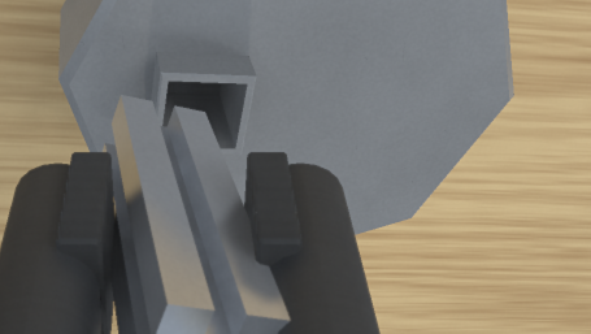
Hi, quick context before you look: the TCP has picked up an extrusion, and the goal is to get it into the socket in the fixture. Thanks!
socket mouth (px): (202, 116)
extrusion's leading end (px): (150, 141)
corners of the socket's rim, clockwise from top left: (168, 81), (247, 83), (235, 148), (159, 147)
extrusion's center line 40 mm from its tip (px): (195, 309)
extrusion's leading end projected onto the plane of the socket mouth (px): (143, 90)
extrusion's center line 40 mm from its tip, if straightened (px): (178, 332)

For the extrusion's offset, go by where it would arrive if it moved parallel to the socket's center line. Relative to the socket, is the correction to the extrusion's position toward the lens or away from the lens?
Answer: Away from the lens

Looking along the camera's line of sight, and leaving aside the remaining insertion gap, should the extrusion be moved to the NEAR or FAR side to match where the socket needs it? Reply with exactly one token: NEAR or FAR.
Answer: FAR

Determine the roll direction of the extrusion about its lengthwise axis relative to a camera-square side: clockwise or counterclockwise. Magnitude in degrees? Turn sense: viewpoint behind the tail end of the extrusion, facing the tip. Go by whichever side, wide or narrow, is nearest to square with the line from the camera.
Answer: clockwise, 30.1°

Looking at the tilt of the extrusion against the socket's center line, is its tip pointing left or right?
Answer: left

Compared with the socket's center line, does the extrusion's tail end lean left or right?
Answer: right

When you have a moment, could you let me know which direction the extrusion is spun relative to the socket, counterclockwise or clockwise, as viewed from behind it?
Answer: Clockwise

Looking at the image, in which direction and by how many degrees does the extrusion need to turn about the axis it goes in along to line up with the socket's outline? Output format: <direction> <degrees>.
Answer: counterclockwise 12.2

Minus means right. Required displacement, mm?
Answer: -10 mm

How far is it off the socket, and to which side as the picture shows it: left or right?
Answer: 10 mm to the left

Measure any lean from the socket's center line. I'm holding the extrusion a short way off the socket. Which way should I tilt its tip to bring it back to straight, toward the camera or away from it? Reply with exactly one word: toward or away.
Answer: toward

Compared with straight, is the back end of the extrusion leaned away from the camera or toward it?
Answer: Toward the camera

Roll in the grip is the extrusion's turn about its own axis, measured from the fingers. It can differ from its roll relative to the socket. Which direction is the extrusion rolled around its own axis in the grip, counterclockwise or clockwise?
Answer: clockwise
